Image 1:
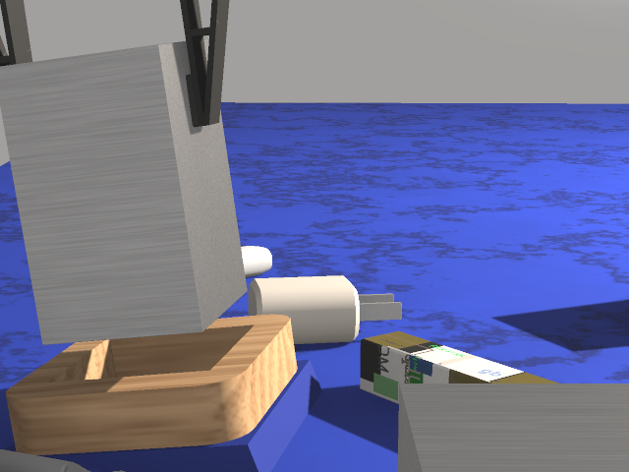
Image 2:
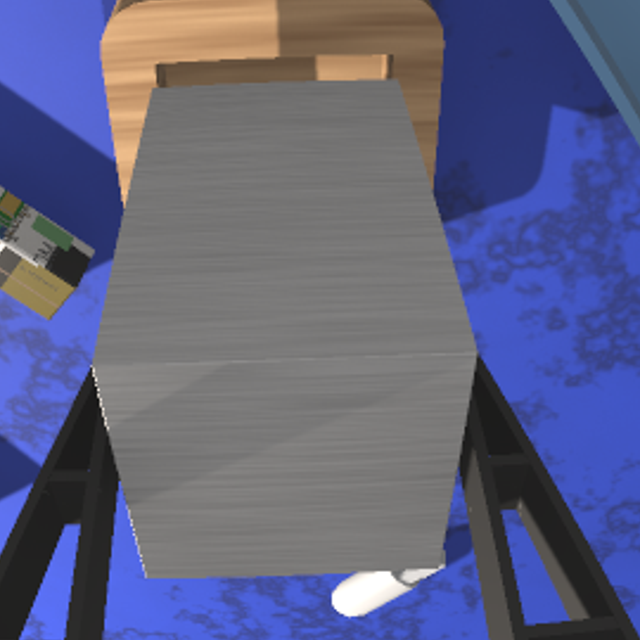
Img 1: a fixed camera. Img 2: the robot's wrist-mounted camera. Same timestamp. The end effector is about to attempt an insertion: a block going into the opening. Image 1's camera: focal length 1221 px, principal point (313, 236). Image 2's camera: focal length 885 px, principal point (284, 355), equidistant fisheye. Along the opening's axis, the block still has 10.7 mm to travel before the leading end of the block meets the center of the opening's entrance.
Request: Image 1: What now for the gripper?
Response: It's lined up and straight, so push it straight in.

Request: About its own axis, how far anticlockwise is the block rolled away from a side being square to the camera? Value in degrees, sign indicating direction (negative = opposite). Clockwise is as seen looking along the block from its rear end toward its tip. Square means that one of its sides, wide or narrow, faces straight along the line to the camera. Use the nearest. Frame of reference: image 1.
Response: -21
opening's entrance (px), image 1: (156, 352)
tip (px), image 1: (150, 317)
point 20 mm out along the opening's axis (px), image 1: (145, 286)
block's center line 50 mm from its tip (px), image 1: (122, 147)
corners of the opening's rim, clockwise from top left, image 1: (47, 382), (109, 336), (254, 324), (210, 370)
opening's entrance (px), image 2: (277, 159)
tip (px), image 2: (278, 185)
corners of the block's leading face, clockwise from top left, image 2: (152, 87), (398, 79), (388, 272), (176, 280)
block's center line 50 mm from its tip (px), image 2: (284, 351)
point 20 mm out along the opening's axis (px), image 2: (279, 210)
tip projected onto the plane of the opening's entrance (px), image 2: (277, 159)
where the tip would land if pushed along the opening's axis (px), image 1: (155, 352)

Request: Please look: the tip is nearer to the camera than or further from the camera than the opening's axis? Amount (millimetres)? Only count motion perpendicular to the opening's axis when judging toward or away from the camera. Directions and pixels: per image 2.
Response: 0 mm
